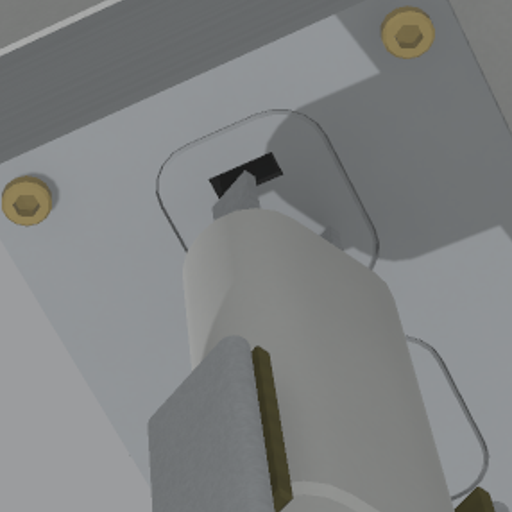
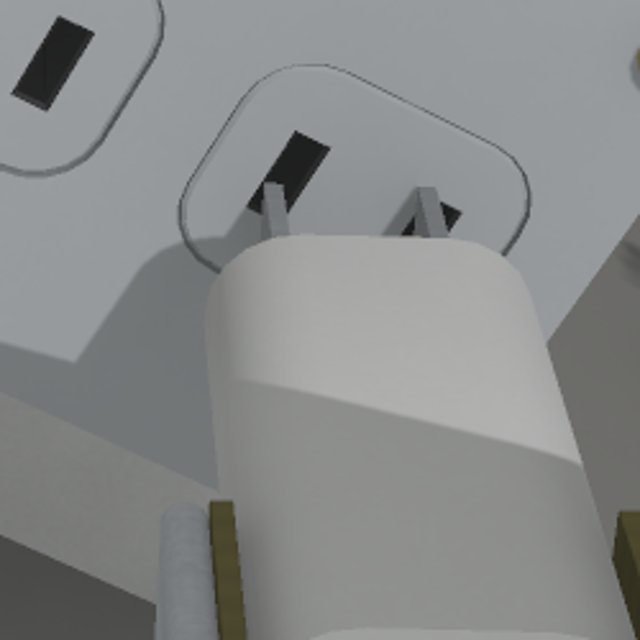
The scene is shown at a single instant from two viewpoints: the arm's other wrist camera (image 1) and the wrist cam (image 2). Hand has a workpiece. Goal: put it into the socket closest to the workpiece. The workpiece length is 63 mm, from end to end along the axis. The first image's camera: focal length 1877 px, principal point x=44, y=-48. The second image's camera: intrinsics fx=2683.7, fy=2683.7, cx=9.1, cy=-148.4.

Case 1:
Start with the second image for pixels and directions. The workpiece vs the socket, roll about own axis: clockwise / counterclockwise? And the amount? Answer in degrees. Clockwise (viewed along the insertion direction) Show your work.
Across its leading end, its midline runs from x=261, y=214 to x=432, y=218
Matched to the socket, that would run from x=273, y=180 to x=420, y=251
So it's rolled about 27° counterclockwise
Answer: counterclockwise, 27 degrees
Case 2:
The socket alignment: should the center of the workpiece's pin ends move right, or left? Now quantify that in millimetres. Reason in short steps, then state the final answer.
Leading end at x=347, y=216, socket at x=354, y=209
Gap along the axis ≈ 0.1 mm
Pushed straight in, it lands at x=346, y=215
Its miss has a component of 8.3 px left
Scale that way ≈ 12.08 px/mm
Offset = 8.3 / 12.08 = 0.7 mm
Answer: right, 0.7 mm
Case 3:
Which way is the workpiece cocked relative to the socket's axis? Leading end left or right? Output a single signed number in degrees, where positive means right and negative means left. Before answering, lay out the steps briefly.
Leading end at x=347, y=216
50 mm back along its center line: x=423, y=602
If it were straight, that would be at x=423, y=602
The difference has a component of 0.0 px left
At about 15.24 px/mm, that's 0.0 / 15.24 = 0.0 mm
Its back end leans asin(0.0 / 50) = 0° that way
Answer: 0
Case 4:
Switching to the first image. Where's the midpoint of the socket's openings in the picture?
x=268, y=218
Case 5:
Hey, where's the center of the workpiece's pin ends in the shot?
x=275, y=218
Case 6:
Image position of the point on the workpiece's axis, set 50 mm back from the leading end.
x=327, y=490
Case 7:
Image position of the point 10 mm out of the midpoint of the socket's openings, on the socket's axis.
x=276, y=263
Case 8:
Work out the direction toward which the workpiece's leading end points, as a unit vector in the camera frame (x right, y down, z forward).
[0.02, -0.38, 0.92]
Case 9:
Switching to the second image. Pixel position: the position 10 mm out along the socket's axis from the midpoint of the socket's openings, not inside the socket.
x=367, y=273
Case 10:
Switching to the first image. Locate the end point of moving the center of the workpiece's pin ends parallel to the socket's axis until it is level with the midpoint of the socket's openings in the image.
x=275, y=217
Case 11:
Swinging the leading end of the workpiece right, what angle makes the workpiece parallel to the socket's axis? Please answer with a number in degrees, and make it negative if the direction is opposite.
0
